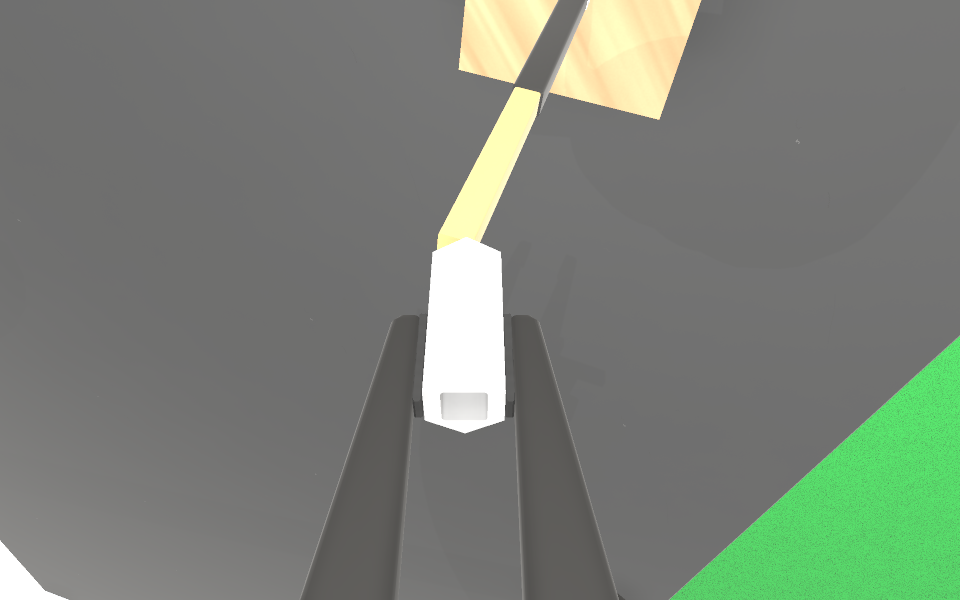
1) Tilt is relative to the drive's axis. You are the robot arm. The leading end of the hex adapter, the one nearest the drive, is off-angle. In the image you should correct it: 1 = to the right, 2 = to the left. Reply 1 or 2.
1
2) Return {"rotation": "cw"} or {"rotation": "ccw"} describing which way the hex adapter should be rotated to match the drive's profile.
{"rotation": "cw"}
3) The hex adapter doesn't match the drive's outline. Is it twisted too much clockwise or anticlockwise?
anticlockwise
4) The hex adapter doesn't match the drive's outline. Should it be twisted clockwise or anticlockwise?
clockwise
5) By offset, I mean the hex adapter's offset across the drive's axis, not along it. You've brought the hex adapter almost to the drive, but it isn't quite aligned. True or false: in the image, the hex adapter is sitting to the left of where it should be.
False
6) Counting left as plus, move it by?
3 mm
